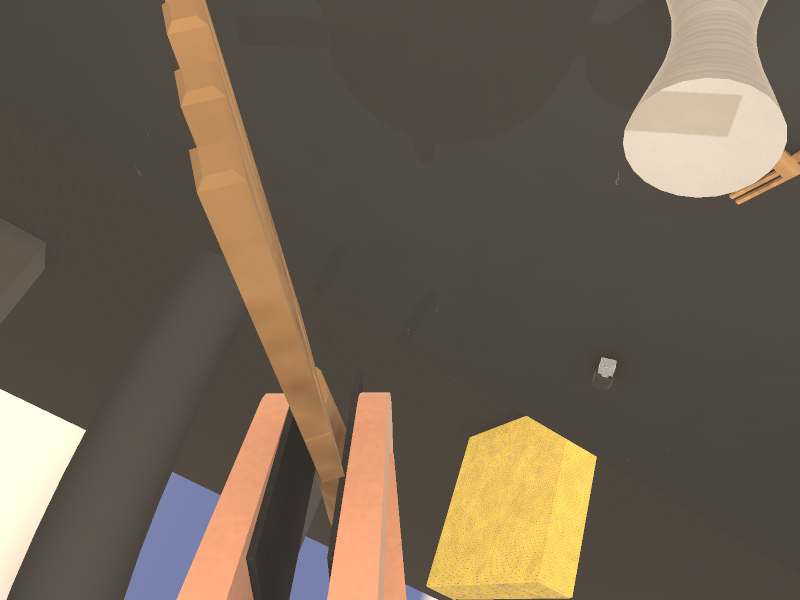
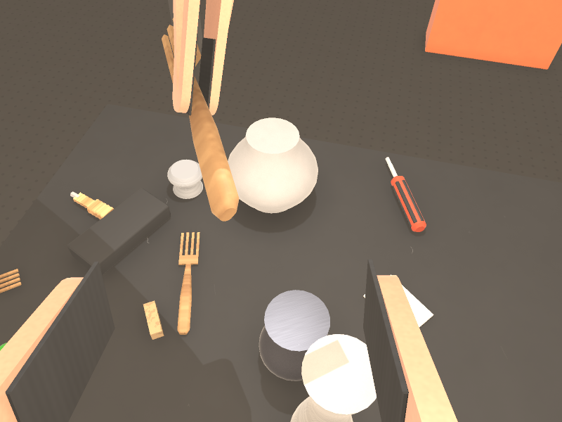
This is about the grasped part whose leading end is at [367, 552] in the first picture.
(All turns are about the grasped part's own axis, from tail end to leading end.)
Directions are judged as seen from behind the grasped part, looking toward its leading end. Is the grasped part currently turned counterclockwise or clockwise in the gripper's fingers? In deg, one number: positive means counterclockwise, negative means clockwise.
18
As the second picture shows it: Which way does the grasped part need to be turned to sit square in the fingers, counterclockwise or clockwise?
Counterclockwise
